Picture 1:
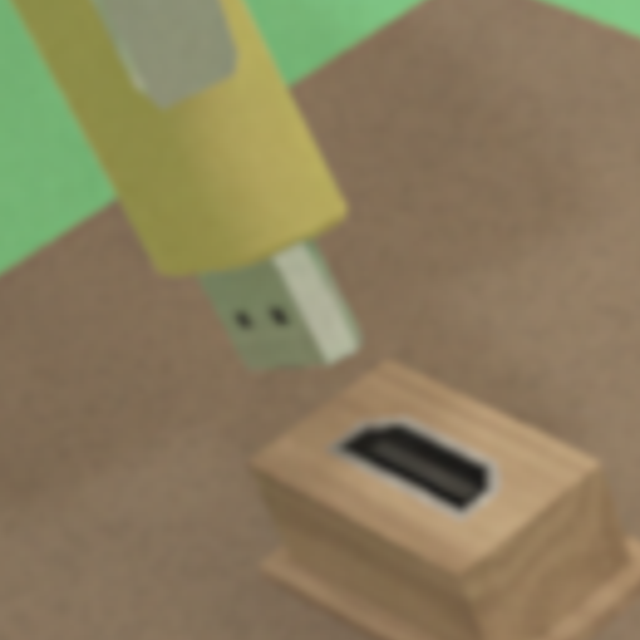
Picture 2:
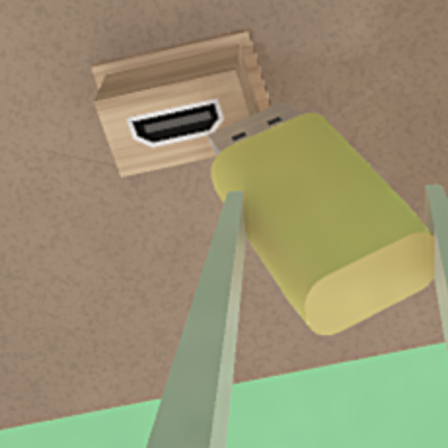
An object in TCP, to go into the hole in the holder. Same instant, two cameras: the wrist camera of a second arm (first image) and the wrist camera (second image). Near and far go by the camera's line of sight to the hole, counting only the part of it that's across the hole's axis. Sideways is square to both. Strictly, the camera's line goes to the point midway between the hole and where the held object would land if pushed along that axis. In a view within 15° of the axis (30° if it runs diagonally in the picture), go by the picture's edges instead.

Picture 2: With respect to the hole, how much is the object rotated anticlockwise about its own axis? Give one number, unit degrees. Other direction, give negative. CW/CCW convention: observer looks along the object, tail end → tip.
-1
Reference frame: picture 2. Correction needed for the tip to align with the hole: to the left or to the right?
left
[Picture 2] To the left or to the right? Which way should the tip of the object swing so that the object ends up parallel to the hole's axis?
right
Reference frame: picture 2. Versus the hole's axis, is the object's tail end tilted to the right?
yes
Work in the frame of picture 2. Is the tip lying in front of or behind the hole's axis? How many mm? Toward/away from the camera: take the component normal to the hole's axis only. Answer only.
in front, 4.0 mm
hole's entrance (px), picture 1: x=421, y=462
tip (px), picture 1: x=312, y=357
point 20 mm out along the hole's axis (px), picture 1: x=333, y=240
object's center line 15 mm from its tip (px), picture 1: x=214, y=170
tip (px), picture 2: x=249, y=127
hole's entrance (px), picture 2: x=177, y=124
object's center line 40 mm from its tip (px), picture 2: x=363, y=269
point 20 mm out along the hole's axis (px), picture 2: x=160, y=190
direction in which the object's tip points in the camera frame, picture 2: [-0.42, -0.34, 0.84]
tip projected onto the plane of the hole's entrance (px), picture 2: x=251, y=116
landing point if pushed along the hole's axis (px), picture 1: x=330, y=398
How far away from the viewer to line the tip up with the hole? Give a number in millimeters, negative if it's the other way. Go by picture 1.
-11.6
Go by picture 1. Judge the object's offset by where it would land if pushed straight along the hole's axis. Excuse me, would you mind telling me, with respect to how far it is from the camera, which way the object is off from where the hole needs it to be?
Too far from the camera
